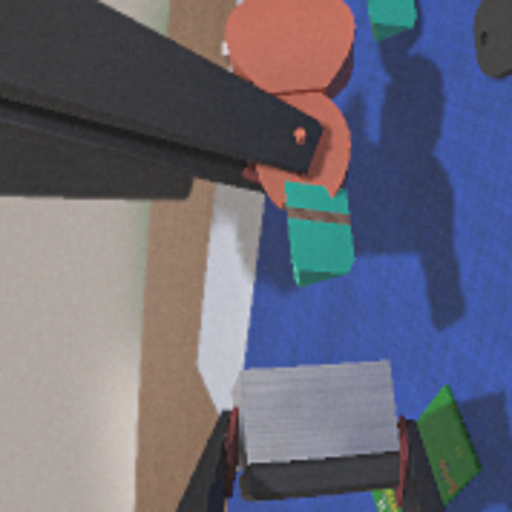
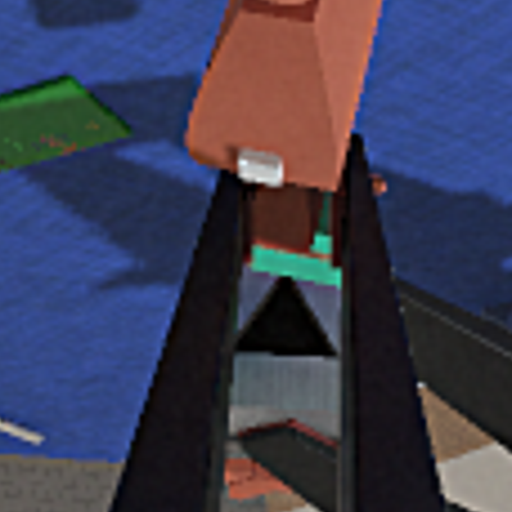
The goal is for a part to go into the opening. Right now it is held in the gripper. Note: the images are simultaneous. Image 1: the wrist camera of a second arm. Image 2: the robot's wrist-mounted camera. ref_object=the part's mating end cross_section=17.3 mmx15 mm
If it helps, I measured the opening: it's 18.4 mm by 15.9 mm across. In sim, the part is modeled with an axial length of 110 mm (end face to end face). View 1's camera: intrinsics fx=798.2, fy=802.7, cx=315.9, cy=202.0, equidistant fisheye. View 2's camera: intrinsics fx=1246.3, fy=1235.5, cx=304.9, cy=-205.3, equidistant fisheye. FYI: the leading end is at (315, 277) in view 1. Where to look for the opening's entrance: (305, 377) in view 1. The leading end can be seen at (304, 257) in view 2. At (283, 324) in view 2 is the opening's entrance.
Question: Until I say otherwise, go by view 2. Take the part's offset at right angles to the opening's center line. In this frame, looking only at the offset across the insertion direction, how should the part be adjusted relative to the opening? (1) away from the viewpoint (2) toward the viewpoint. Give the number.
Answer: 2
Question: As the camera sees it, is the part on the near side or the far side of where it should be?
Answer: the far side
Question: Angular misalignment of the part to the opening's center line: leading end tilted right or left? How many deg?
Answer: right, 2°
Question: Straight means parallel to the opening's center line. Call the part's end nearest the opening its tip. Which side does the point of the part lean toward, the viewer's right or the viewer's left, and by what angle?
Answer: The viewer's right, 2°
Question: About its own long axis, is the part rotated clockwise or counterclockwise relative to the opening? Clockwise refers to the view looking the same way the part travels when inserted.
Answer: clockwise
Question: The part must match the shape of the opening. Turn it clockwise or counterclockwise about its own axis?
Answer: counterclockwise
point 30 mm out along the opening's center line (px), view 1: (294, 255)
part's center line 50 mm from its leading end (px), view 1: (296, 97)
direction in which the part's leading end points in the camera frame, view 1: [0.10, 0.91, -0.40]
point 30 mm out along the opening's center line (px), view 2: (285, 263)
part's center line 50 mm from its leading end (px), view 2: (298, 111)
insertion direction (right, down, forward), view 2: [-0.03, 0.70, 0.71]
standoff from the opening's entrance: 23.3 mm
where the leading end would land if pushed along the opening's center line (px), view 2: (301, 306)
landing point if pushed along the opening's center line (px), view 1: (324, 373)
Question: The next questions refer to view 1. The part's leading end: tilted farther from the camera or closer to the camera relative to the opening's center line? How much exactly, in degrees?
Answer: closer, 2°
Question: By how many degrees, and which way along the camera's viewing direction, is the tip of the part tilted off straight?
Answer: 2° toward the camera
